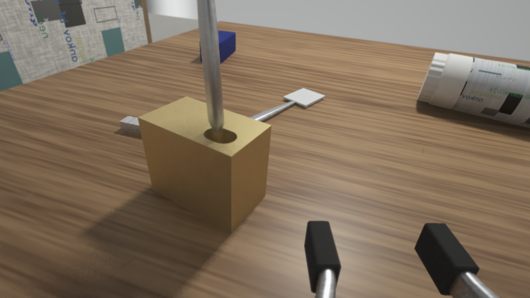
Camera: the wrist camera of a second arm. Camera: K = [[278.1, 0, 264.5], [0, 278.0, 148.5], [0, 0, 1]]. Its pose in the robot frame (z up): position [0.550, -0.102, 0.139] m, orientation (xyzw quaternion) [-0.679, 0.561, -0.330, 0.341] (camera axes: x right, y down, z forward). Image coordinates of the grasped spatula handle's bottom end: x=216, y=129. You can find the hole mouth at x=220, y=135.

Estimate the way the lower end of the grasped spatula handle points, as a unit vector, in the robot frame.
[-0.03, -0.06, -1.00]

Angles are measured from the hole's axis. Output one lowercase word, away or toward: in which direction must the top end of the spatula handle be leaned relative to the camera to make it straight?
toward

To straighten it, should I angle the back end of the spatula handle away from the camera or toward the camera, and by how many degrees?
Toward the camera, 2 degrees

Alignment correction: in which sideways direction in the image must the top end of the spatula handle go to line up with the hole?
Right

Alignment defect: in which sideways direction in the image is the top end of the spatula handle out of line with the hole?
Left

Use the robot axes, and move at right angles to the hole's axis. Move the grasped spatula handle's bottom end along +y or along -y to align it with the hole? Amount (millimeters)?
2.3 mm -y

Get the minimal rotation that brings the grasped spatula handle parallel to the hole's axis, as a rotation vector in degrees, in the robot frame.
[3, -1, 0]

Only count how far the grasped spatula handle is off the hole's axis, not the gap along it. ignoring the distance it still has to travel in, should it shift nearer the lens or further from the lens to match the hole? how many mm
nearer the lens, 2.5 mm

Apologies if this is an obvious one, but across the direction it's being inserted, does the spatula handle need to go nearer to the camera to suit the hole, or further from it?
nearer

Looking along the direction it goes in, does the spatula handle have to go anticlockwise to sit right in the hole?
Yes

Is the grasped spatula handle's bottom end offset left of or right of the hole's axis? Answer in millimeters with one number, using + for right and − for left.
-1.6
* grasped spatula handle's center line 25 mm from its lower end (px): x=212, y=79
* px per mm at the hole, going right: 2.0
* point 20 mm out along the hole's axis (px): x=219, y=97
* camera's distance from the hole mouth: 14.0 cm
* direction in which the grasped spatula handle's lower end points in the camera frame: [-0.01, 0.85, 0.52]
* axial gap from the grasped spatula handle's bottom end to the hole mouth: 2.1 mm
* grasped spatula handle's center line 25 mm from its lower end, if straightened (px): x=215, y=80
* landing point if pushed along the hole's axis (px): x=217, y=132
